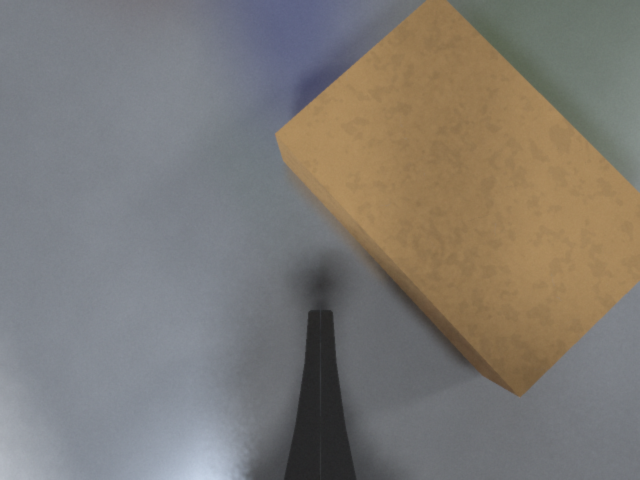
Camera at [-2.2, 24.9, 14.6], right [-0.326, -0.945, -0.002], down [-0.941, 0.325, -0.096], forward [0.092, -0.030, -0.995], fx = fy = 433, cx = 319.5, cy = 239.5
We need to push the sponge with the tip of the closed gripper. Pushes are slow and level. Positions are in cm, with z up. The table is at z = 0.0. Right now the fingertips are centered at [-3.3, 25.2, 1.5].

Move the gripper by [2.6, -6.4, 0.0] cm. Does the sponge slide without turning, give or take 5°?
Yes.

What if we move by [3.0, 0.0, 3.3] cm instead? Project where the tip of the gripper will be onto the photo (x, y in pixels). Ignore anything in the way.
[277, 206]

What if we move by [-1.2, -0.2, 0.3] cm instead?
[339, 359]

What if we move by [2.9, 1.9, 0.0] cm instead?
[230, 250]

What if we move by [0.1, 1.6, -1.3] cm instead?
[273, 331]

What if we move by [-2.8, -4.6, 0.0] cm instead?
[500, 359]
